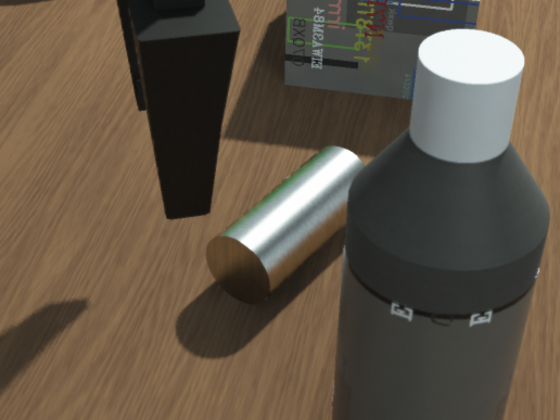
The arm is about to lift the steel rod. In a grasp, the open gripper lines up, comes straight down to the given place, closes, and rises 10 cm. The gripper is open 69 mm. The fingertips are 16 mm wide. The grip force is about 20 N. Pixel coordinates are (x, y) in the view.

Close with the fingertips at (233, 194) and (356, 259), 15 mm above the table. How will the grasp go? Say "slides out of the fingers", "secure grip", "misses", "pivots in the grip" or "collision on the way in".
secure grip
